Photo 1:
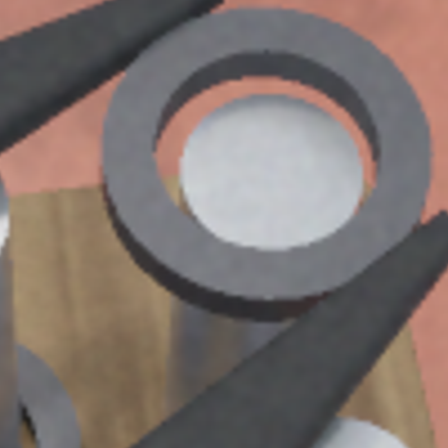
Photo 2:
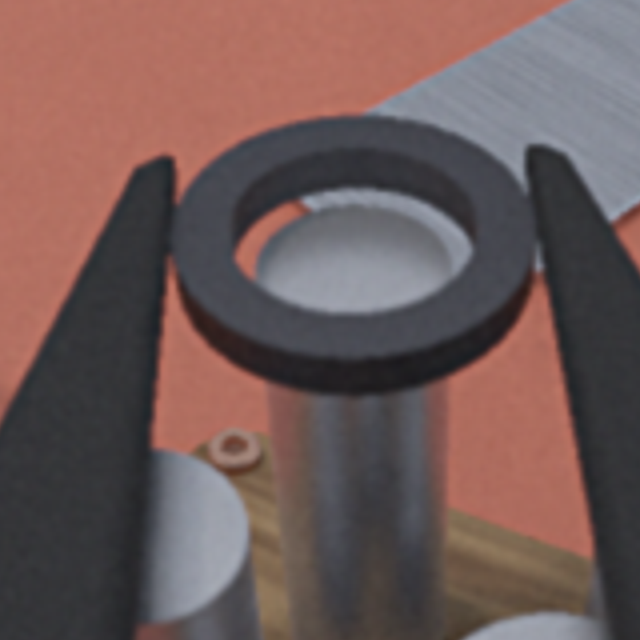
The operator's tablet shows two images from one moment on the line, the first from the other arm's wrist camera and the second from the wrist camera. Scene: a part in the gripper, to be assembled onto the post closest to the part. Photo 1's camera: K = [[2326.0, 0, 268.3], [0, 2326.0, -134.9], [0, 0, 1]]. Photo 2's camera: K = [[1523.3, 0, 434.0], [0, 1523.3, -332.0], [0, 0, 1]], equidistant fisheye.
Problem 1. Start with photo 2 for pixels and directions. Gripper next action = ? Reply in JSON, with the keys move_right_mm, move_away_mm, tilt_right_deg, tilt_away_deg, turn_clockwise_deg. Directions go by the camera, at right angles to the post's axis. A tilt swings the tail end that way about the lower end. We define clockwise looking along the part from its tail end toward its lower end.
{"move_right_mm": -0.1, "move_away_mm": 1.1, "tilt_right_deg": 0, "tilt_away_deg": 0, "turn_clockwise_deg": 0}

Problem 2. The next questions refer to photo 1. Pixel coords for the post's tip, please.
(272, 171)

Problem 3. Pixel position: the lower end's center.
(264, 173)

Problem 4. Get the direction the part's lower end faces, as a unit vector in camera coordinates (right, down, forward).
[-0.06, 0.59, 0.80]

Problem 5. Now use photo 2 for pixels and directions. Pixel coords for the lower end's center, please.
(354, 267)

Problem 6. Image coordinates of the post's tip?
(353, 268)

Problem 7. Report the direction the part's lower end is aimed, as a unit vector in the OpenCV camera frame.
[0.00, 0.93, 0.37]

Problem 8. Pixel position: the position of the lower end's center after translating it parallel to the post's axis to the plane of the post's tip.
(355, 277)

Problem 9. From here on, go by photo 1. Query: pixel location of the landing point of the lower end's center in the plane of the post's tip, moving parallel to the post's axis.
(263, 179)
